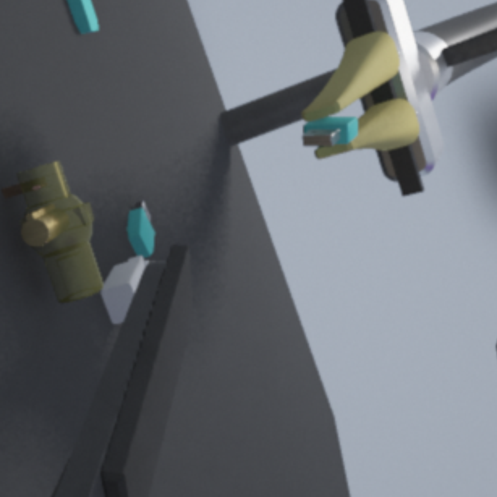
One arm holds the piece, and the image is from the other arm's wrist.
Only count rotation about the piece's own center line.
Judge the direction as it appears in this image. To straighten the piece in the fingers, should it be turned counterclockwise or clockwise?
Counterclockwise

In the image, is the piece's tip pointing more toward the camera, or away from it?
Toward

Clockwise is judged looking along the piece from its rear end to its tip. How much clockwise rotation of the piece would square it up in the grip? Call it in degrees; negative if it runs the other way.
+15
